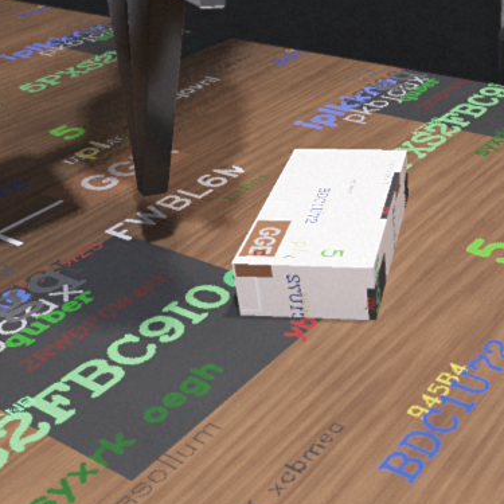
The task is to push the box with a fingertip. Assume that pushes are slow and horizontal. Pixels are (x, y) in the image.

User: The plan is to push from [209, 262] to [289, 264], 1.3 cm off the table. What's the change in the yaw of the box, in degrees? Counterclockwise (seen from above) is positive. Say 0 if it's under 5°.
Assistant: 21
